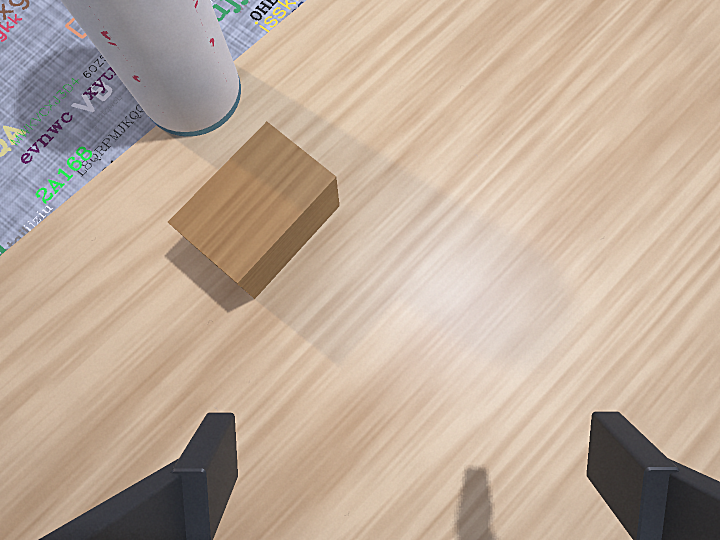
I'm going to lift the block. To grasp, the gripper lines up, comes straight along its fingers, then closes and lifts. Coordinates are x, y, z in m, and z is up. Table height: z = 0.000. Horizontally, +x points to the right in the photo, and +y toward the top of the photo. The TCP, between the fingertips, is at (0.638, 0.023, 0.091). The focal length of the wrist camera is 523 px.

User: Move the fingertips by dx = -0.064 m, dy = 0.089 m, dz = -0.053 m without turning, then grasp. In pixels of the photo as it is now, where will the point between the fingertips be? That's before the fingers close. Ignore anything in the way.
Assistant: (245, 216)

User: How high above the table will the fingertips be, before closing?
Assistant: 0.038 m

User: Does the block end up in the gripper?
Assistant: No

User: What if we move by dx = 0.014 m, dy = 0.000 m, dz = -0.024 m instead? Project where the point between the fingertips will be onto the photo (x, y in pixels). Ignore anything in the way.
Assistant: (447, 438)
